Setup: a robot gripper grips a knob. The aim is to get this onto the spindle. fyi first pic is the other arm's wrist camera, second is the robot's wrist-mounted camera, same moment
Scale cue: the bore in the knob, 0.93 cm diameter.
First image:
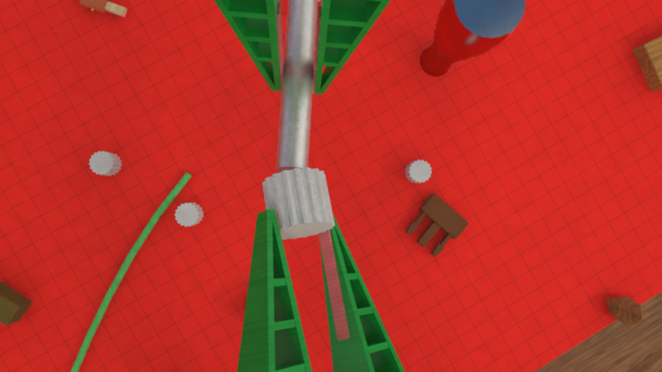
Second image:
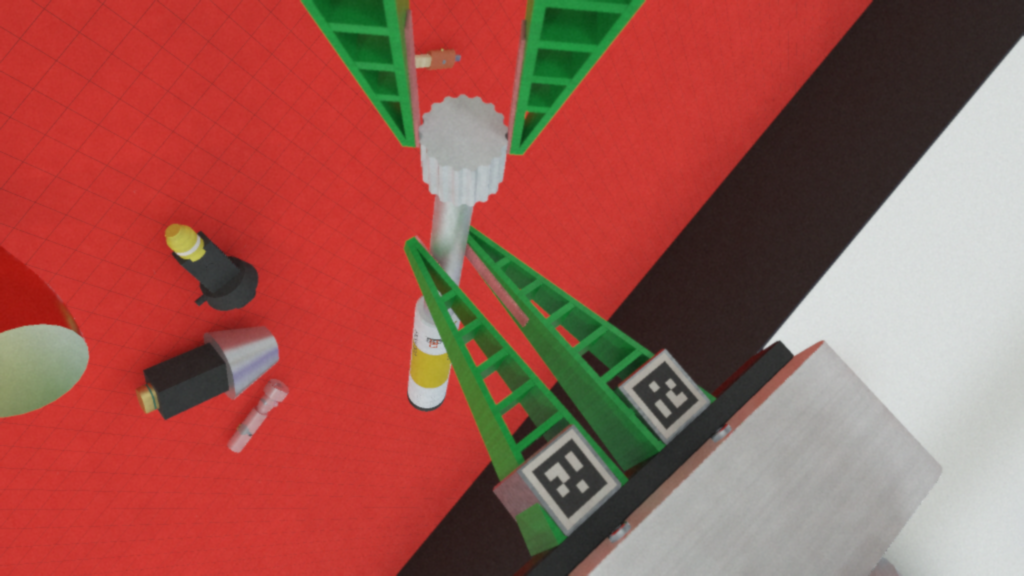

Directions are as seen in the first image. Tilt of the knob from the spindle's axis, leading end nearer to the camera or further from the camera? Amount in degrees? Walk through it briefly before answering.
Leading end at (293, 179)
10 mm back along its center line: (299, 214)
If it were straight, that would be at (291, 215)
The difference has a component of 0.6 px nearer to the camera
At about 0.47 px/mm, that's 0.6 / 0.47 = 1.3 mm
Its rear end leans asin(1.3 / 10) = 7° that way, so its leading end points further from the camera
So: further, 7 degrees

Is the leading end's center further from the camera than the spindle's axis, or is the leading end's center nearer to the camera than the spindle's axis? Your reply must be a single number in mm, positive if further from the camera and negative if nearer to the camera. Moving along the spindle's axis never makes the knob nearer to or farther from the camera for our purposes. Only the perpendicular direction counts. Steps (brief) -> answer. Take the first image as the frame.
The first image: leading end at (293, 179), spindle at (291, 170)
The second image: leading end at (463, 170), spindle at (458, 172)
Let g be the gap along the axis, d the offset away from the first image's camera, and s the offset to the right in the first image
s ≈ 0.7 mm
In the first image it looks 2.5 mm out along the axis: 0.97 g + 0.22 d = 2.5
In the second image it looks 0.8 mm across the axis (right is positive): -0.69 d - 0.72 s = 0.8
Solving: g = 3.0 mm, d = -1.9 mm
So: -1.9

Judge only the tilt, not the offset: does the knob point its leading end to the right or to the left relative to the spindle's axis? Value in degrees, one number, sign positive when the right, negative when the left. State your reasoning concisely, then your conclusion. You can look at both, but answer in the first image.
Leading end at (293, 179)
10 mm back along its center line: (299, 214)
If it were straight, that would be at (291, 215)
The difference has a component of 8.1 px to the right
At about 3.71 px/mm, that's 8.1 / 3.71 = 2.2 mm
Its rear end leans asin(2.2 / 10) = 13° that way, so its leading end points to the left
So: -13
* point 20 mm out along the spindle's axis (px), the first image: (287, 241)
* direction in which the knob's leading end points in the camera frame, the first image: [-0.18, -0.93, 0.31]
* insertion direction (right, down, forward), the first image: [0.05, -0.98, 0.20]
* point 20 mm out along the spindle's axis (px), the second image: (468, 102)
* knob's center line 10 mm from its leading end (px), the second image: (463, 145)
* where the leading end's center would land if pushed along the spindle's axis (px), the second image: (461, 179)
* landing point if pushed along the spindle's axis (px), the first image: (294, 169)

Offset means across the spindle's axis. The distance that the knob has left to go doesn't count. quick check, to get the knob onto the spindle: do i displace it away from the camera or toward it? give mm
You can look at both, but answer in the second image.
away from the camera, 1.9 mm

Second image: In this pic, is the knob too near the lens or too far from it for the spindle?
Too near

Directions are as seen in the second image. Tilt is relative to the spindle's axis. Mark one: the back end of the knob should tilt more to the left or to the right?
right

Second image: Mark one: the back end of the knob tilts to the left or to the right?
left
